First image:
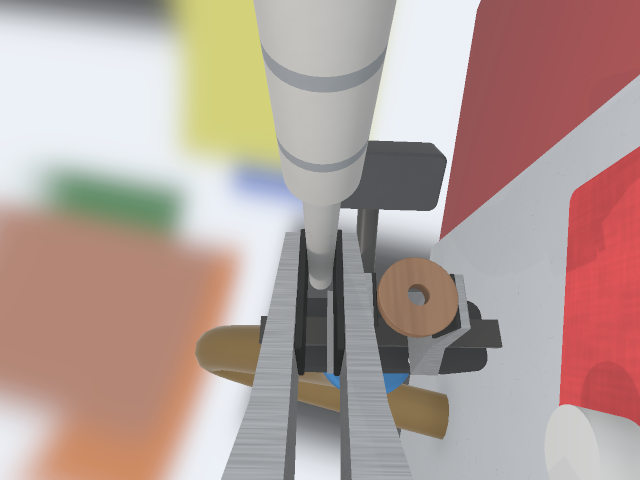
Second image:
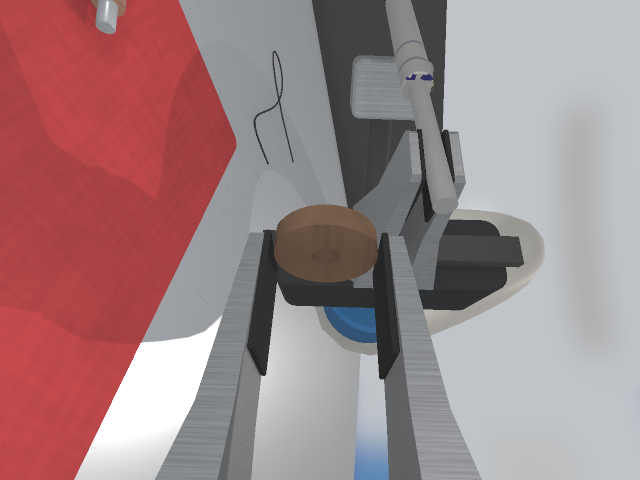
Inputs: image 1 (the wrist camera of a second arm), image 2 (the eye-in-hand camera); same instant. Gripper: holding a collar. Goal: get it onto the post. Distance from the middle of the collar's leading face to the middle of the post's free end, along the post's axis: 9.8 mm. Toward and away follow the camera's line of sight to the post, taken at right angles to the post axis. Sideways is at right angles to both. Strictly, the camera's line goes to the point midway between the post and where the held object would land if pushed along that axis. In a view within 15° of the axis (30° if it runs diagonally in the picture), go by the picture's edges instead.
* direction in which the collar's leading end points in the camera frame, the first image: [0.00, -0.38, -0.93]
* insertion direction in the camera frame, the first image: [0.00, -0.38, -0.92]
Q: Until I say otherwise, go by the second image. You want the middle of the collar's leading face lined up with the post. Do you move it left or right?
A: right
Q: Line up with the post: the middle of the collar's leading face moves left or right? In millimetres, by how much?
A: 30.7 mm right
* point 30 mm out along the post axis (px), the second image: (470, 311)
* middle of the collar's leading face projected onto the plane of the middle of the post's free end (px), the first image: (427, 286)
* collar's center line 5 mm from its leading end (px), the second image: (325, 253)
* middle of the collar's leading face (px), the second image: (326, 236)
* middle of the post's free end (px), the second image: (445, 205)
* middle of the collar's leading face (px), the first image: (418, 294)
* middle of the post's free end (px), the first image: (320, 278)
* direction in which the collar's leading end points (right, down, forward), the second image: [0.03, -0.81, 0.59]
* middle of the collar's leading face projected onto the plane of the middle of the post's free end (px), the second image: (326, 207)
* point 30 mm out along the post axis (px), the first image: (320, 301)
